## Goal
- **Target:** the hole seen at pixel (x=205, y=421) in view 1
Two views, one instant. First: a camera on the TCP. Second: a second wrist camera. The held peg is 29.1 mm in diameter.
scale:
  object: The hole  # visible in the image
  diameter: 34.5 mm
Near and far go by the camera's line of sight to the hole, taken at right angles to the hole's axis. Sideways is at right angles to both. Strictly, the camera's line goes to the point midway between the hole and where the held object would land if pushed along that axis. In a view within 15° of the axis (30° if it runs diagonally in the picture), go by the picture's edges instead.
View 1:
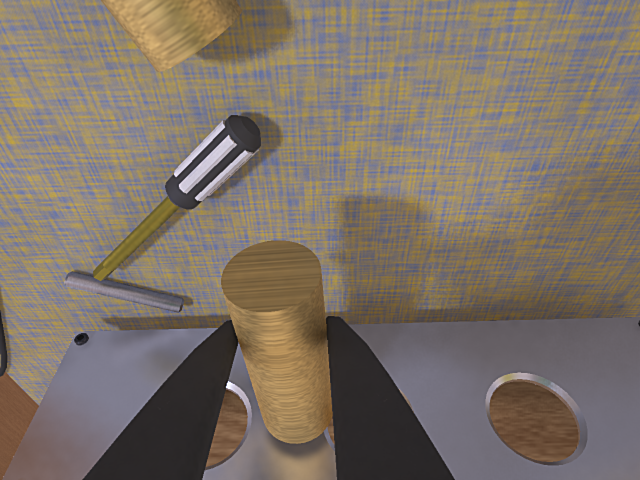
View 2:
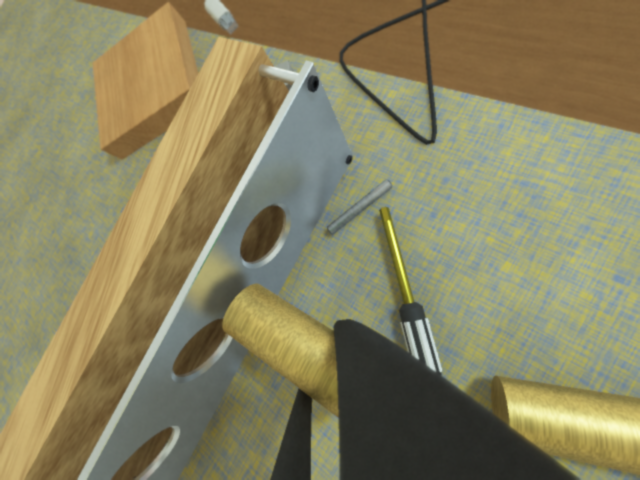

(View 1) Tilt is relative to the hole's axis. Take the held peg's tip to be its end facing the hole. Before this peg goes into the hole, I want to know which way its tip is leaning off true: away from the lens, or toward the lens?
Toward the lens
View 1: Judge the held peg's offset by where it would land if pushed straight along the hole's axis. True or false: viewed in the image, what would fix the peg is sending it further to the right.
False
